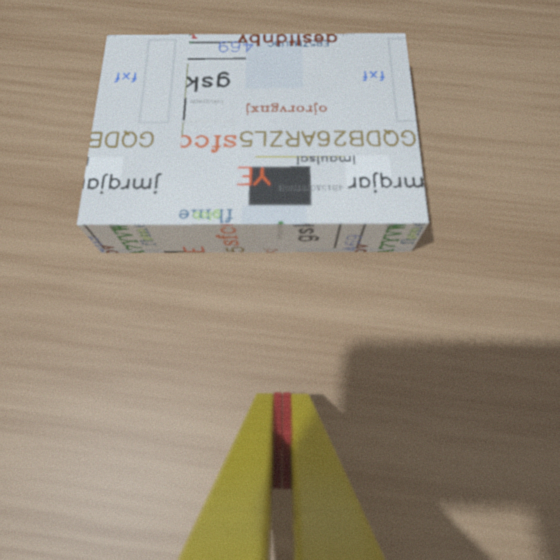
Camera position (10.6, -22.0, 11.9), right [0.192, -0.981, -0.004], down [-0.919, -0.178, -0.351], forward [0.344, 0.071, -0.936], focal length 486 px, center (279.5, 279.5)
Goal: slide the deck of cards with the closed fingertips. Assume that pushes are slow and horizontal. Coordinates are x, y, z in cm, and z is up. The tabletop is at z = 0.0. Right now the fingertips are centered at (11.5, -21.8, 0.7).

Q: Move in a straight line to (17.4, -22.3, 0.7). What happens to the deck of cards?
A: It slides, and turns counterclockwise by about 20° (seen from above).

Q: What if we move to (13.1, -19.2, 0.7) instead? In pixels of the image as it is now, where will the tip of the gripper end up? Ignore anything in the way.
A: (190, 326)
